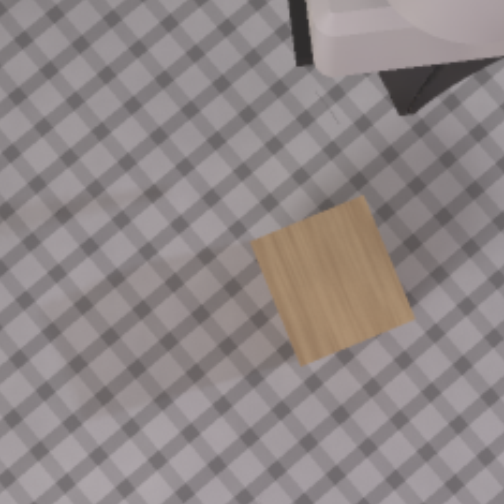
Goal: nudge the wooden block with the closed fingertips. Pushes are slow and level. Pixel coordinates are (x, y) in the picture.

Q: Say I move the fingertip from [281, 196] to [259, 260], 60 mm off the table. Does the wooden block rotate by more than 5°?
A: Yes
